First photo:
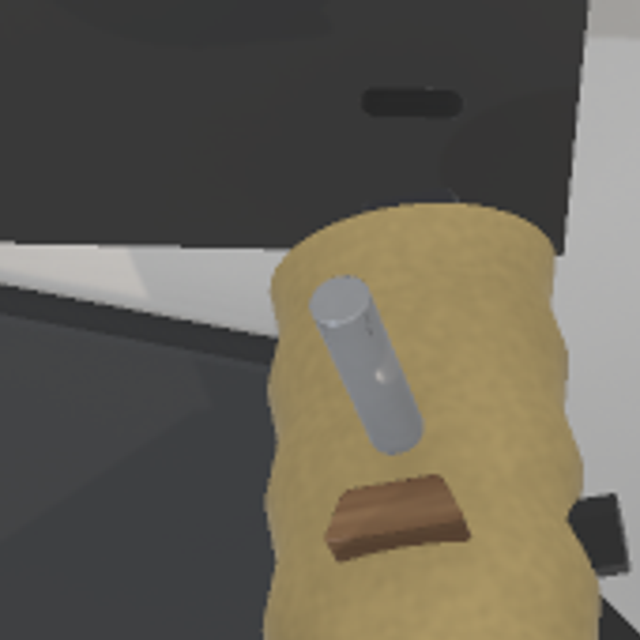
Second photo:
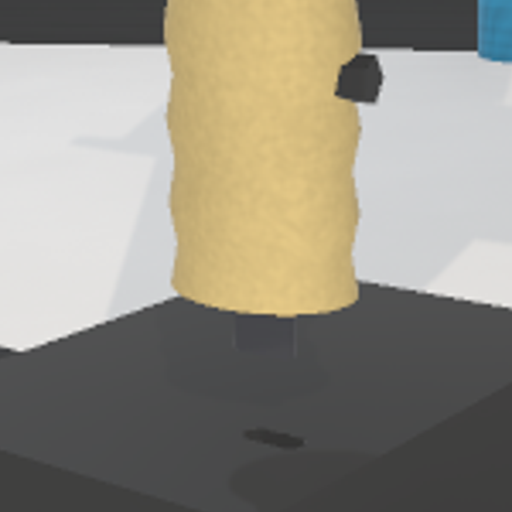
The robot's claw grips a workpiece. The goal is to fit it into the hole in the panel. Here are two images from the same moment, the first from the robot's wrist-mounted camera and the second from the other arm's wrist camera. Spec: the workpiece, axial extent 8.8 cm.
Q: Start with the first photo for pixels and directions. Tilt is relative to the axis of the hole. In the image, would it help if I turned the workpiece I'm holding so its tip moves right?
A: Yes
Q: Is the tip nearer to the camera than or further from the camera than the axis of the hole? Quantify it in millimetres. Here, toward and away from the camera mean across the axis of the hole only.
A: 0 mm
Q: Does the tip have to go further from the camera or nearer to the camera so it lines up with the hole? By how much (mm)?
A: 0 mm
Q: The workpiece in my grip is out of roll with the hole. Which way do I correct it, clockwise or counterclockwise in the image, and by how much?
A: Clockwise, by 13°.
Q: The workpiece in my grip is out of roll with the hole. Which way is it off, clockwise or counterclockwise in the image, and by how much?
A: Counterclockwise, by 13°.
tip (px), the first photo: (408, 202)
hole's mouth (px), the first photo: (411, 104)
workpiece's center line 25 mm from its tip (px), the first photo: (430, 603)
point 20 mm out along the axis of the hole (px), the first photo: (398, 376)
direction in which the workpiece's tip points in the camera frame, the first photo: [-0.08, -0.75, 0.66]
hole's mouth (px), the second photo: (274, 438)
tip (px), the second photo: (265, 352)
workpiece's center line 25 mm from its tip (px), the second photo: (262, 43)
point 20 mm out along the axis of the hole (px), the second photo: (257, 201)
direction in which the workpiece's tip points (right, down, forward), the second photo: [-0.05, 0.94, 0.34]
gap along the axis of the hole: 8 mm
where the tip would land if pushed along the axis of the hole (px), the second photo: (271, 439)
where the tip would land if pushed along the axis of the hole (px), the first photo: (413, 108)
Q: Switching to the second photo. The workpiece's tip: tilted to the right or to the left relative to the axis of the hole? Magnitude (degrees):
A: left, 3°
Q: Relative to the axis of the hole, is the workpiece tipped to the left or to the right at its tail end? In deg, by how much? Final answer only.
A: right, 3°
